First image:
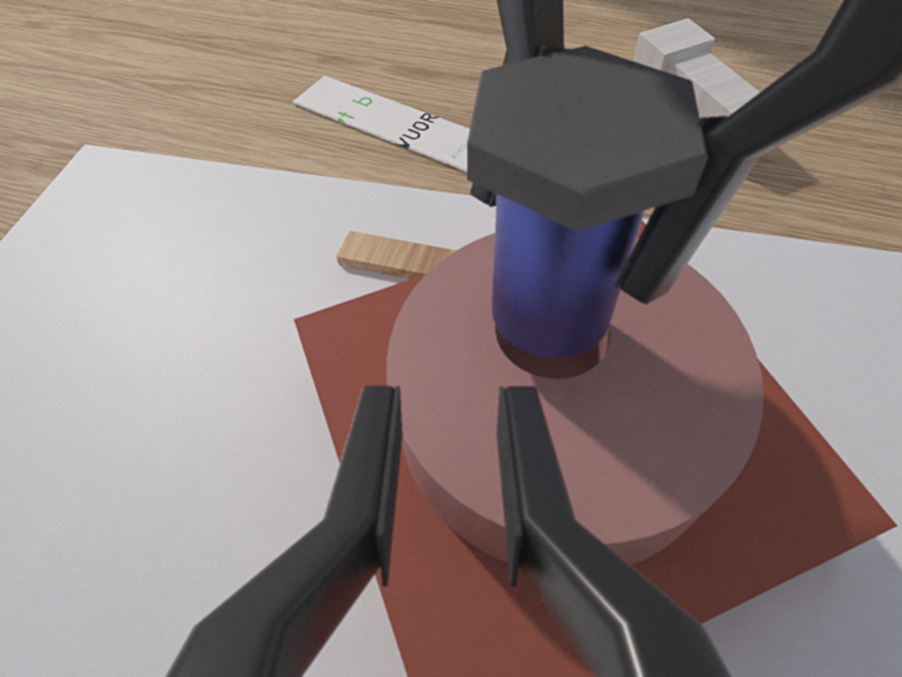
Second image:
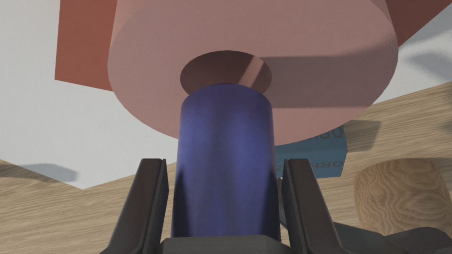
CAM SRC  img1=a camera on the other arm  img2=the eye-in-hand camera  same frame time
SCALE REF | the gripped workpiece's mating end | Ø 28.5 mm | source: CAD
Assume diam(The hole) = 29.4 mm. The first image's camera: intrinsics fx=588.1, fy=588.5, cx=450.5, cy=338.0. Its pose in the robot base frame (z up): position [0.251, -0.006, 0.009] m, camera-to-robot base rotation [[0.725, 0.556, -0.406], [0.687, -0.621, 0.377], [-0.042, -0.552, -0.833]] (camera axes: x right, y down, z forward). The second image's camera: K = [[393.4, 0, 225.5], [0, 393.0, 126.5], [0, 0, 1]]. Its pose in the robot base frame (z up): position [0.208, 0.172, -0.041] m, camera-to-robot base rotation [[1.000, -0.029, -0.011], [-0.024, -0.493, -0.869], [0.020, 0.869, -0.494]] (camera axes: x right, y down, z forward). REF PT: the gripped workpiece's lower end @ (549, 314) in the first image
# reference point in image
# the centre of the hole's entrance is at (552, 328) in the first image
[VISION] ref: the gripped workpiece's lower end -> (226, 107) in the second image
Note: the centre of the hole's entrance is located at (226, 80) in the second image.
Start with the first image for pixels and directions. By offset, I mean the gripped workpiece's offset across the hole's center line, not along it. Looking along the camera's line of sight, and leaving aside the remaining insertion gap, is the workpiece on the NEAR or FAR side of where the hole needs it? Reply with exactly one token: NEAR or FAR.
NEAR
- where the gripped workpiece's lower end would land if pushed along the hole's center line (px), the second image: (225, 84)
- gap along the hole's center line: 8.7 mm
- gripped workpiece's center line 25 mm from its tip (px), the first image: (562, 238)
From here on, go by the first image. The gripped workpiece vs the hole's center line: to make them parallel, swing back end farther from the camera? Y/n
no
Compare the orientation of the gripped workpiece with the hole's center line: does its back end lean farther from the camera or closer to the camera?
farther
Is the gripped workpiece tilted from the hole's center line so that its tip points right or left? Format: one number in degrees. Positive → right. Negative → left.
0
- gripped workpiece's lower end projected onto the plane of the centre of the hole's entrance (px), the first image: (546, 334)
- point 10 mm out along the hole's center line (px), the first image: (556, 305)
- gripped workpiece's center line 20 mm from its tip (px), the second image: (226, 164)
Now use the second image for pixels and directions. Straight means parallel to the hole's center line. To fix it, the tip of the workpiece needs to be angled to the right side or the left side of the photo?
It needs to be angled to the left side.
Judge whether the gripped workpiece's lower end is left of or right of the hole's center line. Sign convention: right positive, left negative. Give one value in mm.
-0.1
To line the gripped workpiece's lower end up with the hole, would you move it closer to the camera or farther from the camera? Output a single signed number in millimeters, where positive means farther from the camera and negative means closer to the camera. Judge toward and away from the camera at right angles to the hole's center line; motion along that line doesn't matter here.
-2.3
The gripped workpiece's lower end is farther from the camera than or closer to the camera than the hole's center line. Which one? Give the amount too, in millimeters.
2.3 mm farther
